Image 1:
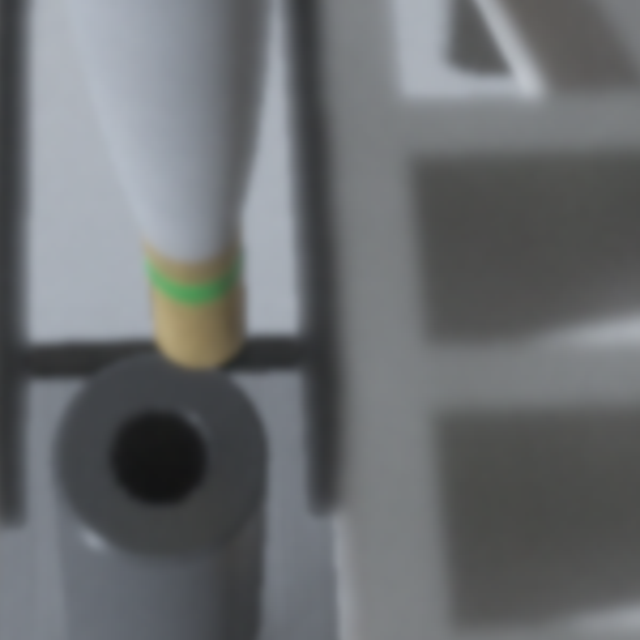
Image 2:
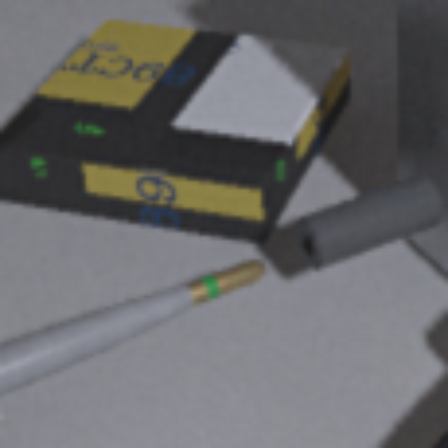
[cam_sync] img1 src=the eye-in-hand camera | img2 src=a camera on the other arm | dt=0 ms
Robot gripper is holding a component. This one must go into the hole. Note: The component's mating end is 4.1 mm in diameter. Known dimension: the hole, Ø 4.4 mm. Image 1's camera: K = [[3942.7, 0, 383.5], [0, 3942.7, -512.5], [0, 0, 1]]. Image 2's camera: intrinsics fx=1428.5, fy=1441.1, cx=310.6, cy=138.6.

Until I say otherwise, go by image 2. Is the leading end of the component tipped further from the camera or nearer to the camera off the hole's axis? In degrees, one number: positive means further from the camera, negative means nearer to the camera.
1

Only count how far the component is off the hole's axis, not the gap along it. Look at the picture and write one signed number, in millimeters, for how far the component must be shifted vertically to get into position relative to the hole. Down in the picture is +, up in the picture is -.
-1.0 mm

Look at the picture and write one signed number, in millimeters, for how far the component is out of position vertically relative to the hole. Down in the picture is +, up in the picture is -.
+1.0 mm

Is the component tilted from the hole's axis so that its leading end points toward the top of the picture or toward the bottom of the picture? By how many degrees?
1° up

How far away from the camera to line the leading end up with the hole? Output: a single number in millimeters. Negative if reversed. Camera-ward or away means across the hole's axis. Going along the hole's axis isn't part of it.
-3.3

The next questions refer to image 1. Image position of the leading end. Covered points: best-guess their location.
(201, 333)

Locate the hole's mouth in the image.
(160, 456)

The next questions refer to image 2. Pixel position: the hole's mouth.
(306, 244)

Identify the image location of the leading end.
(262, 267)

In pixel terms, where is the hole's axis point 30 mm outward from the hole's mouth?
(150, 302)

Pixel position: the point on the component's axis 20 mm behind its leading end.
(160, 307)

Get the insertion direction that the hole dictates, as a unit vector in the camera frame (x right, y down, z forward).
[0.87, -0.29, 0.41]

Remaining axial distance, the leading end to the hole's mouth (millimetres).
8.0 mm

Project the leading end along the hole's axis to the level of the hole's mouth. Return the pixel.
(302, 252)

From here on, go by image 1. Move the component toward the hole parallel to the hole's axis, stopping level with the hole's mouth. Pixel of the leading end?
(201, 393)

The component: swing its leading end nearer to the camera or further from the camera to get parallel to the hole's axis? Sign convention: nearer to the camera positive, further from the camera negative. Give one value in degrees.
0
